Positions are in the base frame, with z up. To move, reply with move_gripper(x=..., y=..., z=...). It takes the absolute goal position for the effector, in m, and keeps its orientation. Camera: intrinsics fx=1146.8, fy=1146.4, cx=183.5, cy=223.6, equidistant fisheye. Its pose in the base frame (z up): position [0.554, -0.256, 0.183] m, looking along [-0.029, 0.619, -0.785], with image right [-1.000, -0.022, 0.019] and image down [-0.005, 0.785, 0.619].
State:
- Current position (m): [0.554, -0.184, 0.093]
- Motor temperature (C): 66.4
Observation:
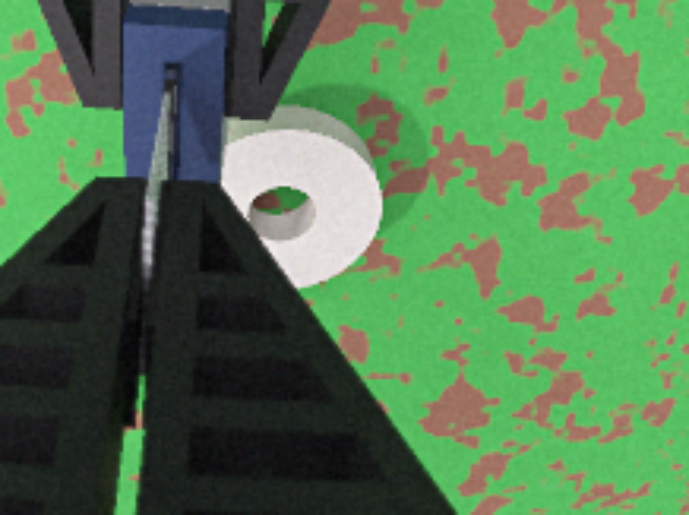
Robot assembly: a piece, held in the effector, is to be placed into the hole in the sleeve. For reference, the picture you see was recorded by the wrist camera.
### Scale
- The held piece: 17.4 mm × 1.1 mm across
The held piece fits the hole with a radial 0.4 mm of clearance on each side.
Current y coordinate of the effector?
-0.184 m
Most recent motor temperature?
66.4 C
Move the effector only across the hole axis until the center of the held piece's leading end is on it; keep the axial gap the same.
move_gripper(x=0.554, y=-0.184, z=0.093)
